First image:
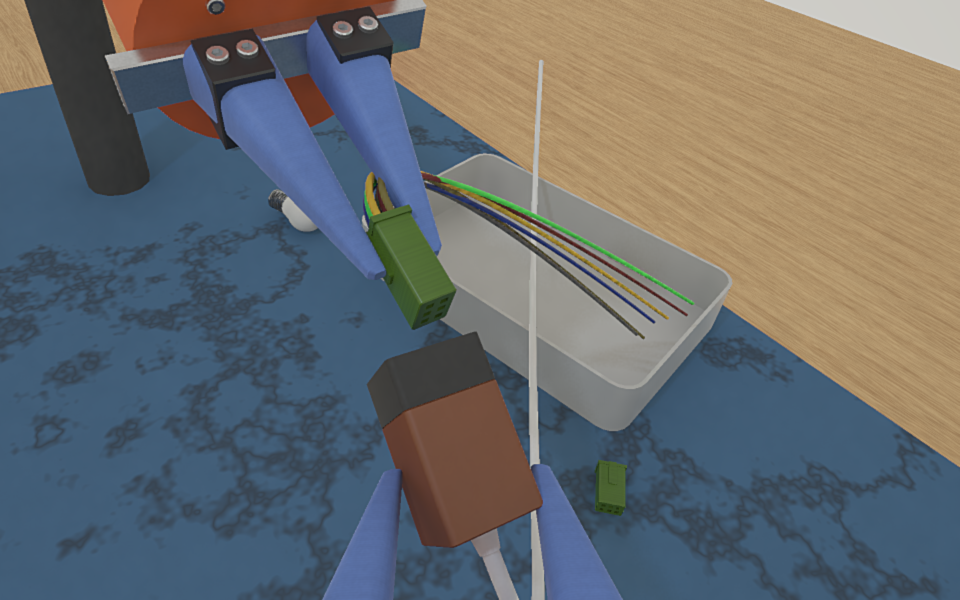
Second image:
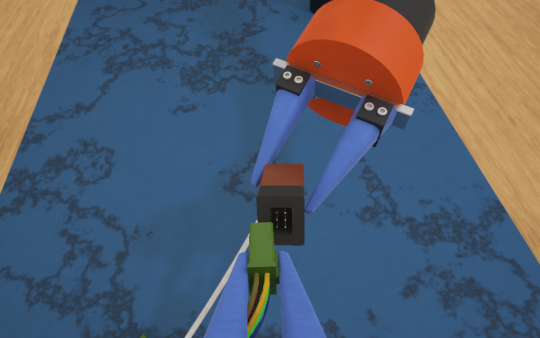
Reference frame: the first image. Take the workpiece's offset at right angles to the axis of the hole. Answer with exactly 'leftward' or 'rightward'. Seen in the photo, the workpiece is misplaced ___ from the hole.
rightward
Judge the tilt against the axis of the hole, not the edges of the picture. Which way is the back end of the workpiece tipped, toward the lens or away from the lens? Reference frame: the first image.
Away from the lens
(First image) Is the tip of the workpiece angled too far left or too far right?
Too far right
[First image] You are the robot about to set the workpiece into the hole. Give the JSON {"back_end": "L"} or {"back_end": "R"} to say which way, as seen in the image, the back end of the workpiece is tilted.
{"back_end": "L"}
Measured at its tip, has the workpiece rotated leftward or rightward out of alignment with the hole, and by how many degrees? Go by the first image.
Rightward, 8.7°
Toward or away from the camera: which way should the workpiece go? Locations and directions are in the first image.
Toward the camera
